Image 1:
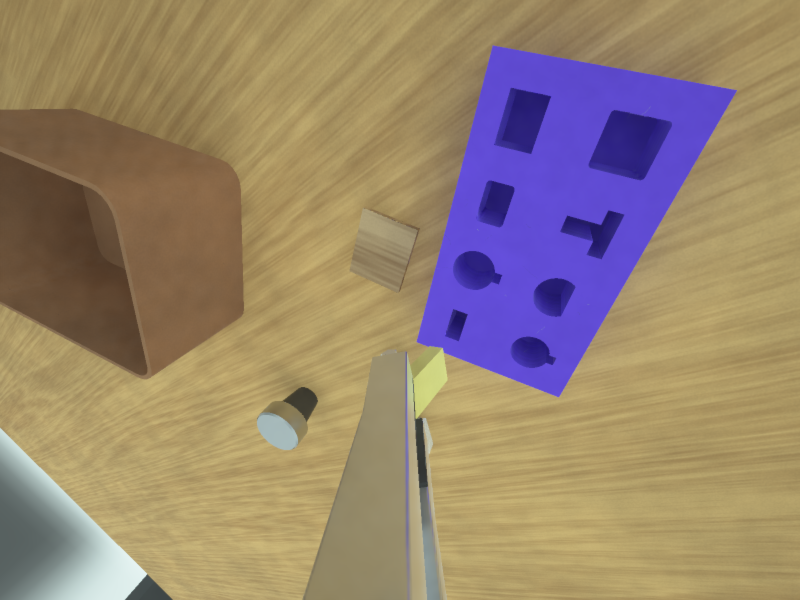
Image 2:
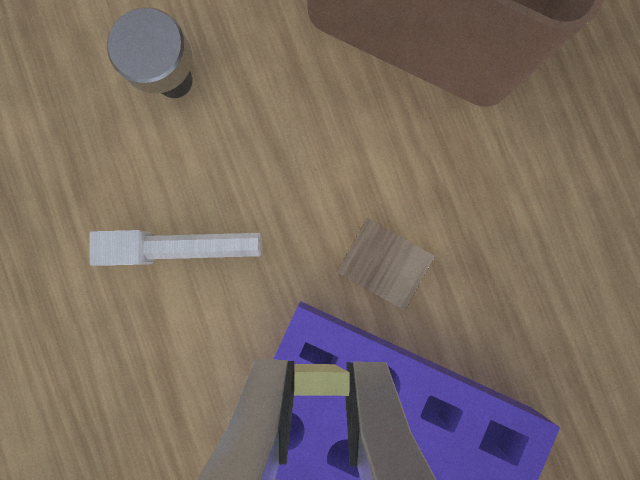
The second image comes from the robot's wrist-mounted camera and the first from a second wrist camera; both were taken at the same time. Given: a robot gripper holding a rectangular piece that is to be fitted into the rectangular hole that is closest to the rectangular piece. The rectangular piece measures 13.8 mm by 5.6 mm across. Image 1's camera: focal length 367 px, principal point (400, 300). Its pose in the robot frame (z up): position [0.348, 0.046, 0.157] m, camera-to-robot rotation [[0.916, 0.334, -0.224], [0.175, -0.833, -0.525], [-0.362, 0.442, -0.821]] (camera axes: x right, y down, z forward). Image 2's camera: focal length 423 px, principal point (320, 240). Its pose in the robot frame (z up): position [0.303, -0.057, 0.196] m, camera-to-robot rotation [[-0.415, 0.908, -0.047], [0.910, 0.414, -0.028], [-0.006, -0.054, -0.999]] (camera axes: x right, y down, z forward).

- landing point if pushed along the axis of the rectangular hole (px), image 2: (315, 355)
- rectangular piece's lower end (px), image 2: (314, 372)
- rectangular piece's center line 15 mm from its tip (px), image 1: (418, 385)
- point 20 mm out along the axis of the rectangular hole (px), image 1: (443, 351)
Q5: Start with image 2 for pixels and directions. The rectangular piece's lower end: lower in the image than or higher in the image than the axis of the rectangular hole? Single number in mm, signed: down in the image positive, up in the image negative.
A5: -0.5
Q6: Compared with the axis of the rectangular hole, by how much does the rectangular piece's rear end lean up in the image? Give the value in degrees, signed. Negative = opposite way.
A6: 10
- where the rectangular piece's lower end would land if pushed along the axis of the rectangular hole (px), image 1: (455, 327)
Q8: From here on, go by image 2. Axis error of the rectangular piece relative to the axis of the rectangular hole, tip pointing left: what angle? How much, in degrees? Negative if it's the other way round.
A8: 4
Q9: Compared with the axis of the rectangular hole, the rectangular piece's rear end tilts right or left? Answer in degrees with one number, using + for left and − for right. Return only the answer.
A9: -4
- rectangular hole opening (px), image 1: (456, 325)
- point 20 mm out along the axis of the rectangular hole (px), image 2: (318, 369)
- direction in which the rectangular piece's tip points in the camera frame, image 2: [-0.06, 0.23, 0.97]
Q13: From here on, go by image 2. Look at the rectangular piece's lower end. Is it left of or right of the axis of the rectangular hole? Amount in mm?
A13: left, 1.2 mm
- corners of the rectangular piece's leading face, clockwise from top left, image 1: (429, 346), (442, 347), (447, 380), (434, 377)
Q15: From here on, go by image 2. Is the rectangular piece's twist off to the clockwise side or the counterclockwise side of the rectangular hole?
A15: counterclockwise
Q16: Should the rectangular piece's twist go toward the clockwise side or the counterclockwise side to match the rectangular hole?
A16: clockwise
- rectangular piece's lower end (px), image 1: (438, 363)
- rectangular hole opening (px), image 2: (318, 357)
